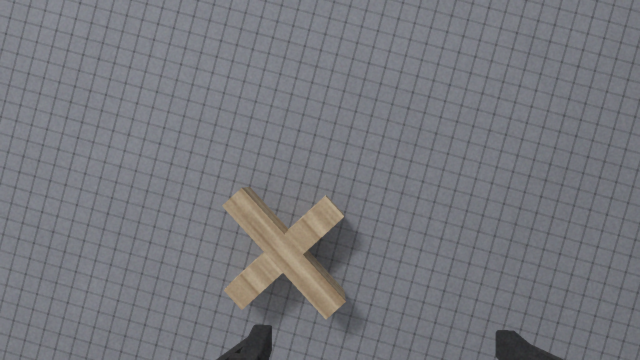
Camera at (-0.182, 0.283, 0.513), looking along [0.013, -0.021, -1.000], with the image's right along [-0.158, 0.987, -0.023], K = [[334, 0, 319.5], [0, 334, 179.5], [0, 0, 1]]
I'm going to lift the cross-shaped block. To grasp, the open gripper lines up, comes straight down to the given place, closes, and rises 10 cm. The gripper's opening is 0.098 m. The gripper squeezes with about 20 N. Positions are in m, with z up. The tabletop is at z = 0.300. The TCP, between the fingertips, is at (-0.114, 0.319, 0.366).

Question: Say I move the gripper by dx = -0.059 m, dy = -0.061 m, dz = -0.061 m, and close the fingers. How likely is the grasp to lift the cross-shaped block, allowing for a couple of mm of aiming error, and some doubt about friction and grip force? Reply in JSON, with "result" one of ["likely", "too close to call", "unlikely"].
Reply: {"result": "unlikely"}
